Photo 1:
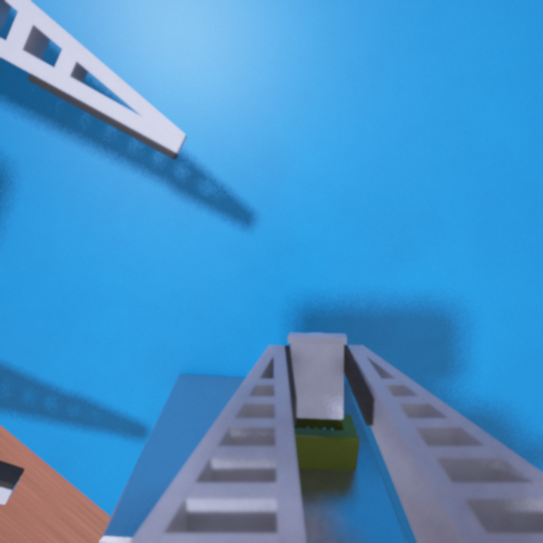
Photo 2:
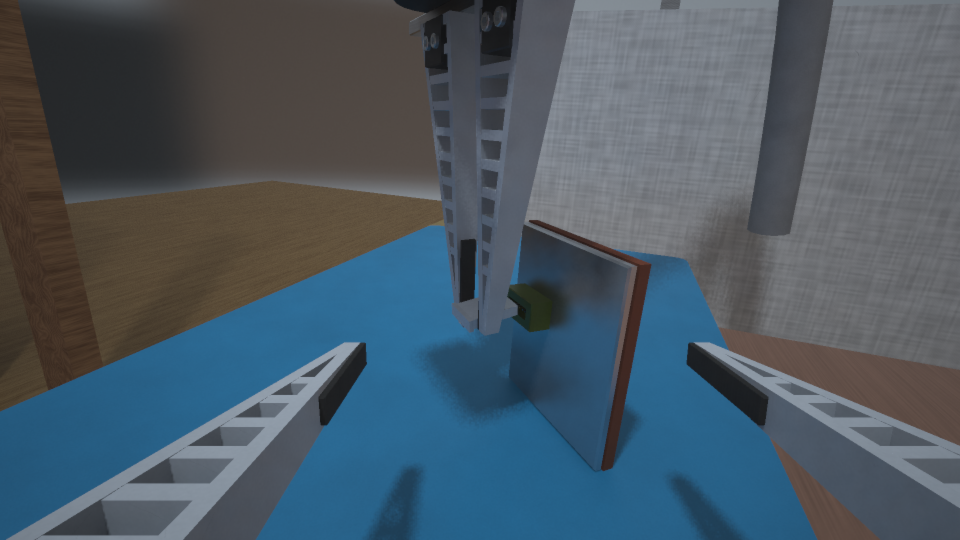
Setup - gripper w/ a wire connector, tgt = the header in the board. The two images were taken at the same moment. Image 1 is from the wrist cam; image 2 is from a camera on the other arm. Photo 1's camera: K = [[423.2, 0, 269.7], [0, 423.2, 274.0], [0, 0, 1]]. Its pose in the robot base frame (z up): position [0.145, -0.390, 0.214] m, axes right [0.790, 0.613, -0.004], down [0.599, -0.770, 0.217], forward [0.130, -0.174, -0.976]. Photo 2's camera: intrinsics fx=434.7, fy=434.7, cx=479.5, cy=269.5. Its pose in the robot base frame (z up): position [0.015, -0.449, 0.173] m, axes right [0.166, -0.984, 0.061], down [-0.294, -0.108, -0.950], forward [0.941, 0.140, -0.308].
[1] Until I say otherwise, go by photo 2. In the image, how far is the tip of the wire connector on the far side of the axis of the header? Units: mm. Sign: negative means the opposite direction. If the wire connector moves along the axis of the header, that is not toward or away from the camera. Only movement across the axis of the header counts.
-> -2.3
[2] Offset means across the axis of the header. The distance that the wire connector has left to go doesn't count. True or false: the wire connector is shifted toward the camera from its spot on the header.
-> True
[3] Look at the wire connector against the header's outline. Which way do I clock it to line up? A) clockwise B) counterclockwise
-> B
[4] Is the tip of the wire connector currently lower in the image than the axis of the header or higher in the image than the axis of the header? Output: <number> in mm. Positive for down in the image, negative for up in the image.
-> -2.9
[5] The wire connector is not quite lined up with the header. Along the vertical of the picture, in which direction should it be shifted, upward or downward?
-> Downward
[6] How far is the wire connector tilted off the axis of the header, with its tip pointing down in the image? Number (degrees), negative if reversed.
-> -9
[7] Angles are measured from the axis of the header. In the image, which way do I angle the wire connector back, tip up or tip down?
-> Tip down
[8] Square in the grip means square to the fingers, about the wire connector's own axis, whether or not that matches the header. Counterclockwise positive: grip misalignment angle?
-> -6°
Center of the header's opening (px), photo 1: (316, 423)
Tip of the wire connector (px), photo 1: (316, 415)
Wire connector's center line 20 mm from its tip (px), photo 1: (317, 349)
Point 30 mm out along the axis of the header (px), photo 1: (325, 332)
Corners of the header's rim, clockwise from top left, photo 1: (290, 417), (341, 420), (344, 430), (291, 427)
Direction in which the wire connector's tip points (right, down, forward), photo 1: [0.00, 1.00, 0.07]
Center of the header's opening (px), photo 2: (516, 307)
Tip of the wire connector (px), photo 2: (508, 302)
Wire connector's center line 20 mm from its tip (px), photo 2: (469, 314)
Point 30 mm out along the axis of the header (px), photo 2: (456, 315)
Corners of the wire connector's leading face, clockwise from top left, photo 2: (499, 290), (518, 305), (518, 315), (499, 299)
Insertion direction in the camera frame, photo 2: [0.91, -0.08, 0.42]
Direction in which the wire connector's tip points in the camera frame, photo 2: [0.88, -0.24, 0.42]
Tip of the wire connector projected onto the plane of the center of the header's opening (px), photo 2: (518, 301)
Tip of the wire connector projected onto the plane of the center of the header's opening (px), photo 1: (315, 430)
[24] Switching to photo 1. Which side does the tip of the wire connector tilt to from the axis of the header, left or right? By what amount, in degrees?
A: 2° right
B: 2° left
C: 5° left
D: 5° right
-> D
